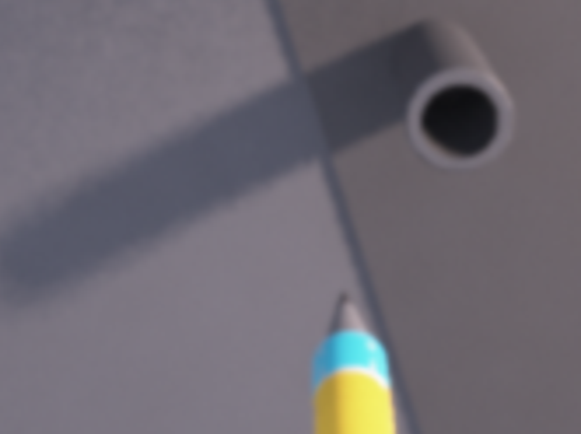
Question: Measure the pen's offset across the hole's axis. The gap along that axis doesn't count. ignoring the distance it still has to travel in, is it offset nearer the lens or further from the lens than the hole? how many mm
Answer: further from the lens, 16 mm

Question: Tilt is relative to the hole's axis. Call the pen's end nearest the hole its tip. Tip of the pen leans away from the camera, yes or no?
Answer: No

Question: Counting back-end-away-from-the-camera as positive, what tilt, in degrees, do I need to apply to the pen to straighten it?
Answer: -5.2 degrees

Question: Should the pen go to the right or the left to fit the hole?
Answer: It should go to the right.

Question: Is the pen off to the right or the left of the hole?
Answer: It's off to the left.
